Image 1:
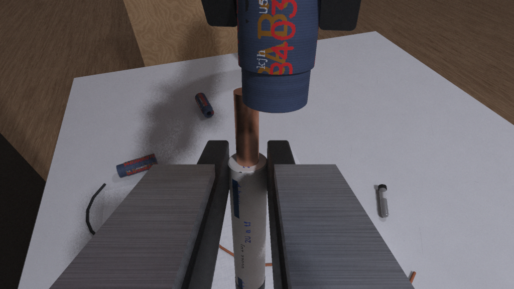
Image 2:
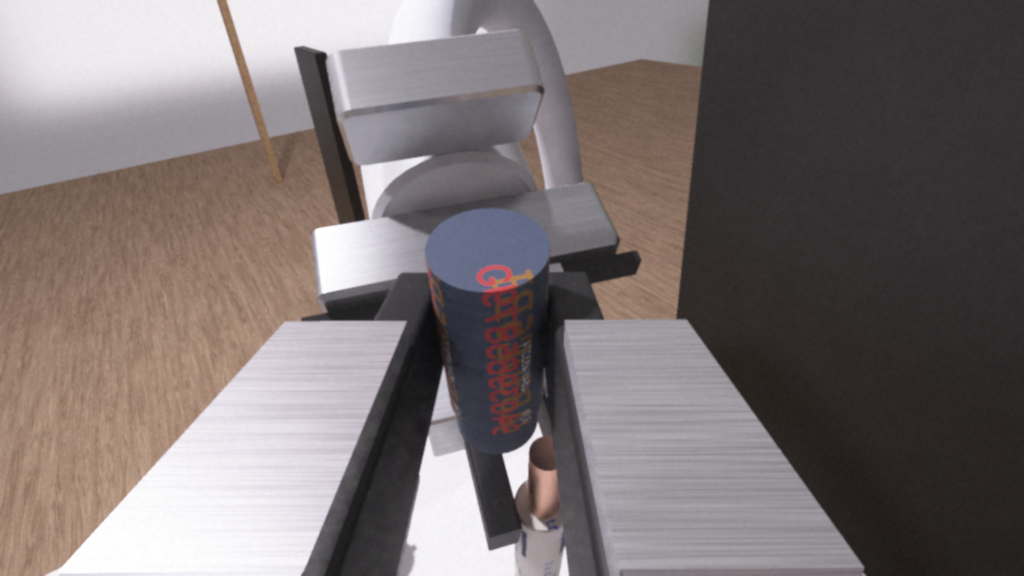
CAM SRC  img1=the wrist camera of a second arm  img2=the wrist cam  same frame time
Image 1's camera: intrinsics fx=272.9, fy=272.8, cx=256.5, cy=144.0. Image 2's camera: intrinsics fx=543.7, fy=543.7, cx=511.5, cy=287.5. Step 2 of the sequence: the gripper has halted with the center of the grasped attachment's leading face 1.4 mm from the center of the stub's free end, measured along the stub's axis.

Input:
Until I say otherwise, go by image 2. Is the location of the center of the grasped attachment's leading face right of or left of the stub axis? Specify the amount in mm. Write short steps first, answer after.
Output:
Leading end at [497, 417], stub at [547, 453]
Gap along the axis ≈ 1.4 mm
Pushed straight on, it lands at [497, 420]
Its miss has a component of 50.2 px left
Scale that way ≈ 3.77 px/mm
Offset = 50.2 / 3.77 = 13.3 mm
So: left, 13.3 mm
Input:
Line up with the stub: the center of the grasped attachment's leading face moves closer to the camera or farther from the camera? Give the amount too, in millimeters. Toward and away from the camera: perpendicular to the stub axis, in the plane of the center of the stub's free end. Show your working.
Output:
Image 2: leading end at [497, 417], stub at [547, 453]
Image 1: leading end at [274, 100], stub at [246, 91]
Let g be the gap along the axis, d the offset away from image 2's camera, and s the offset to the right in image 2
s ≈ -13.3 mm
In image 2 it looks 7.7 mm out along the axis: 0.45 g + 0.89 d + 0.09 s = 7.7
In image 1 it looks -3.1 mm out along the axis: 0.94 g - 0.31 d + 0.11 s = -3.1
Solving: g = 1.3 mm, d = 9.3 mm
So: closer, 9.3 mm
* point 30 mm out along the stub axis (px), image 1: [244, 1]
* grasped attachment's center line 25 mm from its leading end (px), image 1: [277, 18]
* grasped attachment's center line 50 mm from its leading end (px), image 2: [490, 288]
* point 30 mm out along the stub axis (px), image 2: [553, 388]
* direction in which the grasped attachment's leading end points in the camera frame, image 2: [0.01, 0.69, 0.72]
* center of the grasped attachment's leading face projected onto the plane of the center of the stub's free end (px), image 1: [274, 104]
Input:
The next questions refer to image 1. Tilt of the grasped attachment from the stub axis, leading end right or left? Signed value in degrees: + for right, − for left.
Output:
0
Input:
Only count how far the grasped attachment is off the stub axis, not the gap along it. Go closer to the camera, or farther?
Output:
Farther.
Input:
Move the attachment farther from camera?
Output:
Yes
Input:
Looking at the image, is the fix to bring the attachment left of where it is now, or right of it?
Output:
The fix is to bring it left.
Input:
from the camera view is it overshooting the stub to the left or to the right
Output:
to the right
